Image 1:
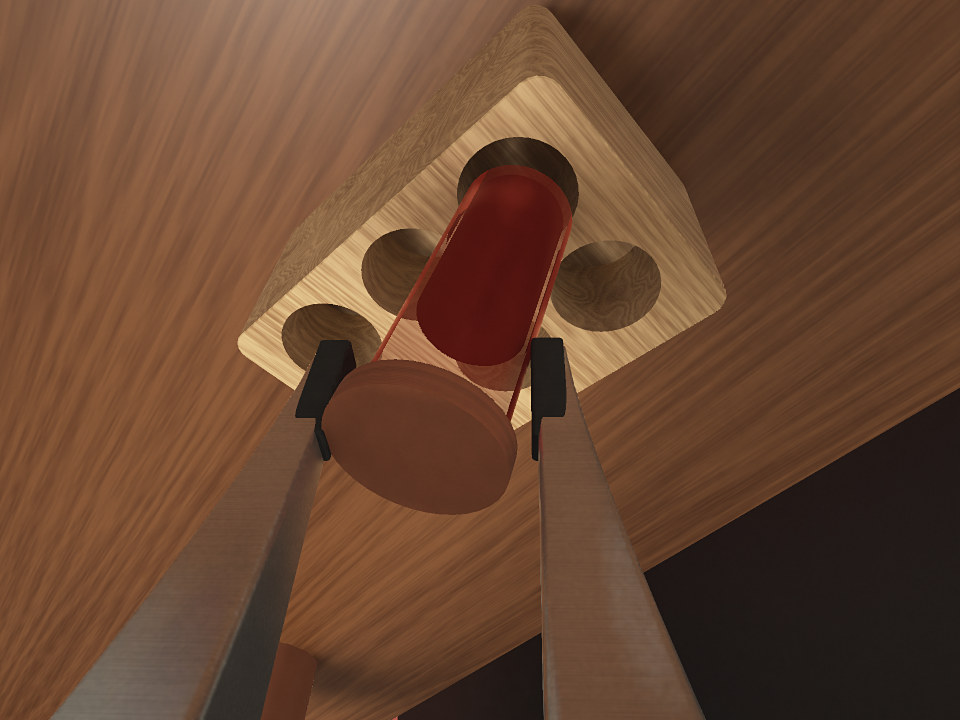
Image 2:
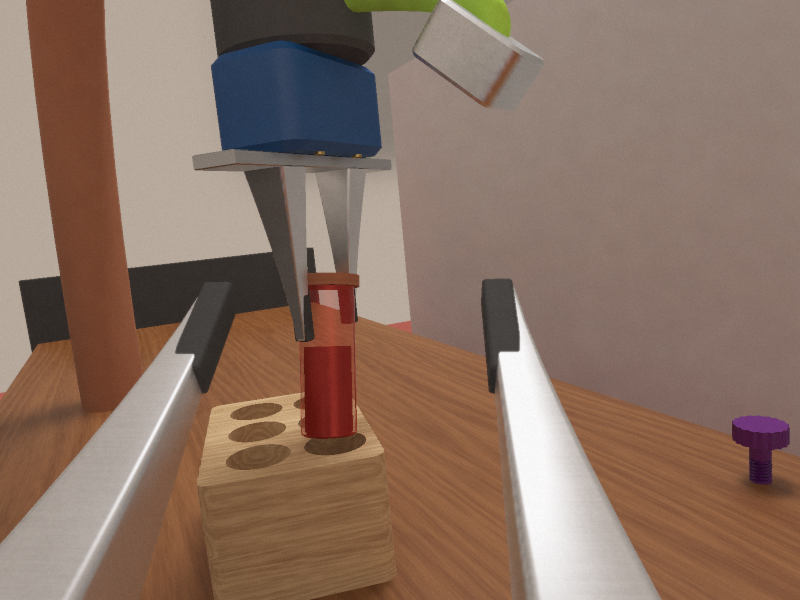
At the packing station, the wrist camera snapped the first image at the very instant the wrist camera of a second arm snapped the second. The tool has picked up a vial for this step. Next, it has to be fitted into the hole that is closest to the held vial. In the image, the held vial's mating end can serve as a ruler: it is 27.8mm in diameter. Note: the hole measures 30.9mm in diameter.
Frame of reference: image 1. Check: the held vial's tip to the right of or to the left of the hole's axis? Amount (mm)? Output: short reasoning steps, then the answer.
Tip at (518, 214), hole at (517, 196)
Gap along the axis ≈ 4.0 mm
Pushed straight in, it lands at (518, 206)
Its miss has a component of 0.8 px to the right
Scale that way ≈ 3.92 px/mm
Offset = 0.8 / 3.92 = 0.2 mm
=> right, 0.2 mm
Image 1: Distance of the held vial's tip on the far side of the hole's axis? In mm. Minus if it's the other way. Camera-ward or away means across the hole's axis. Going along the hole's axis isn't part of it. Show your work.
Image 1: tip at (518, 214), hole at (517, 196)
Image 2: tip at (329, 434), hole at (335, 442)
Let g be the gap along the axis, d the offset away from image 1's camera, and s the offset to the right in image 1
s ≈ 0.2 mm
In image 1 it looks 4.5 mm out along the axis: 0.45 g + 0.89 d = 4.5
In image 2 it looks 4.3 mm out along the axis: 0.94 g + 0.21 d - 0.28 s = 4.3
Solving: g = 4.0 mm, d = 3.1 mm
=> 3.1
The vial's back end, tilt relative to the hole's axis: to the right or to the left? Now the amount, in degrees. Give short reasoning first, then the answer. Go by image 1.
Tip at (518, 214)
50 mm back along its center line: (462, 342)
If it were straight, that would be at (516, 339)
The difference has a component of 54.4 px to the left
At about 5.05 px/mm, that's 54.4 / 5.05 = 10.8 mm
Its back end leans asin(10.8 / 50) = 12° that way, so its tip points to the right
=> left, 12°
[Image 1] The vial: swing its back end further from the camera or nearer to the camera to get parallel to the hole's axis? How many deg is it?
nearer, 2°
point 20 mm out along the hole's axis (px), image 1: (517, 236)
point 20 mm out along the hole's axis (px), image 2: (330, 404)
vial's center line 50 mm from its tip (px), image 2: (327, 334)
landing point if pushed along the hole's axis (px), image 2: (330, 442)
